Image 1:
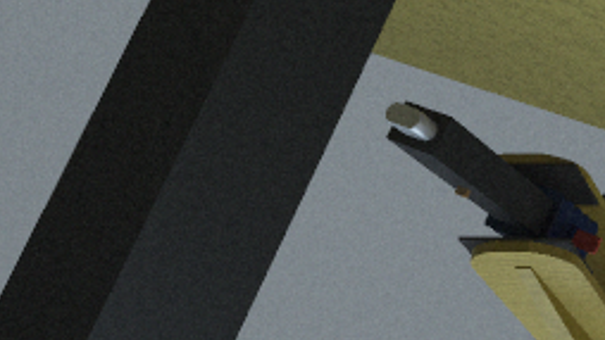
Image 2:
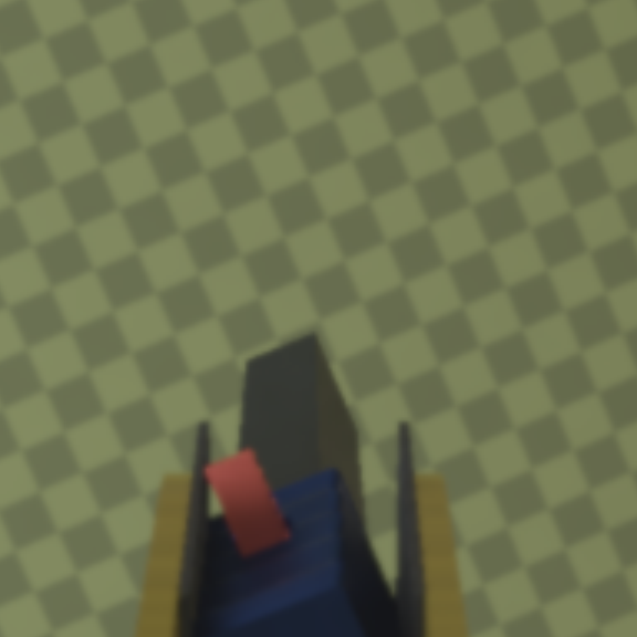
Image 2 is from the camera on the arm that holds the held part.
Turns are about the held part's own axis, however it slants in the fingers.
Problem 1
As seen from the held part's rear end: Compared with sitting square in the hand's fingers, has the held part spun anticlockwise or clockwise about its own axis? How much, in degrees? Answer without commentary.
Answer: 22.8 degrees anticlockwise
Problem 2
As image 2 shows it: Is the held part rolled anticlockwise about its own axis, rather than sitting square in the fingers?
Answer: yes
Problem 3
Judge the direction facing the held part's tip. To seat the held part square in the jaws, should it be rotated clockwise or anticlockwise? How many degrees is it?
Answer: 22.8 degrees anticlockwise
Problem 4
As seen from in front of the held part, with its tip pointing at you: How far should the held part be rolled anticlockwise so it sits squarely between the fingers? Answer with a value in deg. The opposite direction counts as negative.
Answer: +22.8
